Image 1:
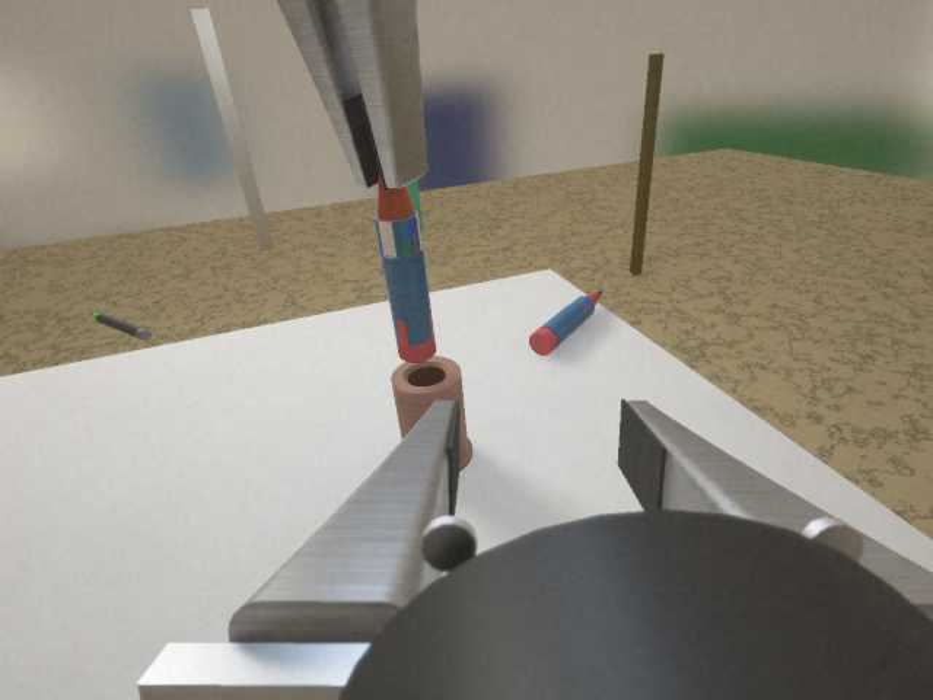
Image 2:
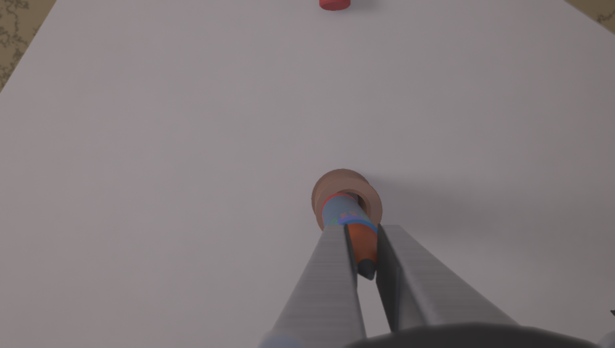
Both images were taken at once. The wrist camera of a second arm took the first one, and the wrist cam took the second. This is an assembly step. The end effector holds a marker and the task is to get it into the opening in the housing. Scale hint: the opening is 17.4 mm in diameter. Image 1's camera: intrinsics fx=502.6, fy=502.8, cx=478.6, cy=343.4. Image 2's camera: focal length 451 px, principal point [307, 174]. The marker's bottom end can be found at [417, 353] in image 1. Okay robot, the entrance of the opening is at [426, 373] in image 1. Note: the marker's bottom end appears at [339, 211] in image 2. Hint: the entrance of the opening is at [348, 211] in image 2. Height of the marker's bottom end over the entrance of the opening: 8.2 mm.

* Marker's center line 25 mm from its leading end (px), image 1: [410, 303]
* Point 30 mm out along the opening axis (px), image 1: [417, 313]
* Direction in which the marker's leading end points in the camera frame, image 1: [0.07, 0.85, 0.52]
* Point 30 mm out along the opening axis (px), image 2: [354, 221]
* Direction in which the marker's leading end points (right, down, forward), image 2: [-0.01, -0.09, 1.00]
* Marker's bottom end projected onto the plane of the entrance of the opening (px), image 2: [338, 208]
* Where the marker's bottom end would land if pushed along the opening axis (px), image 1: [420, 369]
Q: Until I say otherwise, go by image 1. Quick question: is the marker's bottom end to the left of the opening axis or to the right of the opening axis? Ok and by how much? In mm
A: 2.4 mm left
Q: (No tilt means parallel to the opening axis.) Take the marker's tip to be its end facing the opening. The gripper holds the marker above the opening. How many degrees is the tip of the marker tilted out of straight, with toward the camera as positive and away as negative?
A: -2.2°
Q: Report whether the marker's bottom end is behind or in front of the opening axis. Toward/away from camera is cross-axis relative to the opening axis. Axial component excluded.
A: Behind
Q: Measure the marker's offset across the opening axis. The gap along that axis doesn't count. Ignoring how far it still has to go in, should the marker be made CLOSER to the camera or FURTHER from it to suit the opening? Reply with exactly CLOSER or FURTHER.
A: CLOSER
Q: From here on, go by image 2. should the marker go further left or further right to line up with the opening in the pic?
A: further right
